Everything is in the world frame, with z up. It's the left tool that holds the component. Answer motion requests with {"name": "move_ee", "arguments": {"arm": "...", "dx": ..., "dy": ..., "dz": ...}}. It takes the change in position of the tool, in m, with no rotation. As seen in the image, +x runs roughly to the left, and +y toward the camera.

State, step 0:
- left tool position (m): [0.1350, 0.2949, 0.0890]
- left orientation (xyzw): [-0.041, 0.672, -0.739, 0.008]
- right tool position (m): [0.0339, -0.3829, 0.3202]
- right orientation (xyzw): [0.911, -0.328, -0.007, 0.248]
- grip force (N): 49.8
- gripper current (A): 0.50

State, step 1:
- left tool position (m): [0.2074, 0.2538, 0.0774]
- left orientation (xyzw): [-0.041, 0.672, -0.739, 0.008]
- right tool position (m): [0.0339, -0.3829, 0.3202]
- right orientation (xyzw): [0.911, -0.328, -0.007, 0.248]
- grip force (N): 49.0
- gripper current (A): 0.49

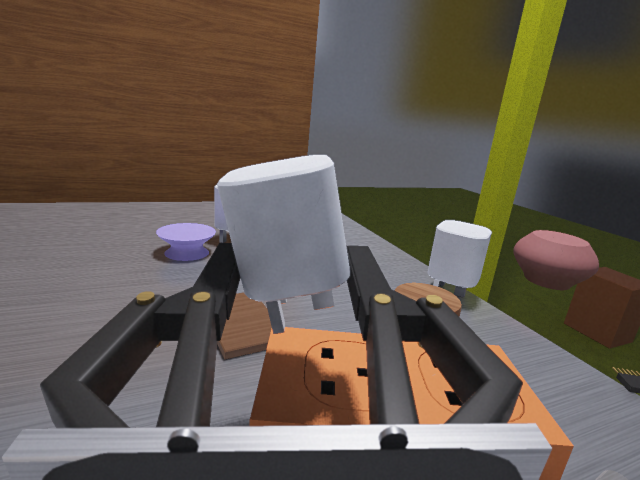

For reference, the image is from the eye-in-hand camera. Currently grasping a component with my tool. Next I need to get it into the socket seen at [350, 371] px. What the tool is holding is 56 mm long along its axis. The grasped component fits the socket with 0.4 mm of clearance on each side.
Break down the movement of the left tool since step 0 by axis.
[0.0724, -0.0411, -0.0116]

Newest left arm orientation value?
[-0.041, 0.672, -0.739, 0.008]

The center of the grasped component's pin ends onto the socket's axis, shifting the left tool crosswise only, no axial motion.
{"name": "move_ee", "arguments": {"arm": "left", "dx": -0.0211, "dy": -0.0010, "dz": 0.0000}}
